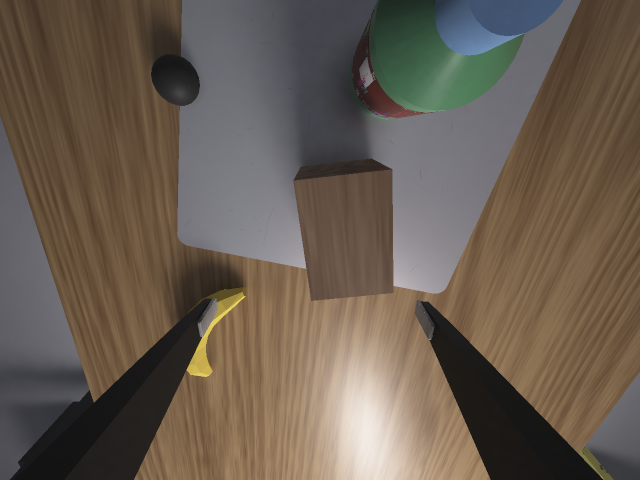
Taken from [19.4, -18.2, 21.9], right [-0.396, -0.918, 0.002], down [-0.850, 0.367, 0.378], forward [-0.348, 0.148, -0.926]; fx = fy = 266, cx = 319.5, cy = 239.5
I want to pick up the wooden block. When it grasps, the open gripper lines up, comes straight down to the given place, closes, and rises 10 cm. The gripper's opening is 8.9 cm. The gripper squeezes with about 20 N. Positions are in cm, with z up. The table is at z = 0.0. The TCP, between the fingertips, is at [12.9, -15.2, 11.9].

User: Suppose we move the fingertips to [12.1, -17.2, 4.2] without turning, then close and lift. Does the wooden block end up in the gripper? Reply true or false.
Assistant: true

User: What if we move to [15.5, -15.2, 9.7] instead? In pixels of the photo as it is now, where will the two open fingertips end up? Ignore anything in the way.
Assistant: [204, 234] and [385, 237]

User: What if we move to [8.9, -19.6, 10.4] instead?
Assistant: [338, 316] and [505, 319]

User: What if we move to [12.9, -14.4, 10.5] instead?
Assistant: [213, 292] and [389, 294]

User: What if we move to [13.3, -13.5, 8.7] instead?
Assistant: [207, 272] and [364, 275]

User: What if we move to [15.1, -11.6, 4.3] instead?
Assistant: [194, 231] and [321, 233]

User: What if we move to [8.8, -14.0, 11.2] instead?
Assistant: [243, 361] and [410, 363]
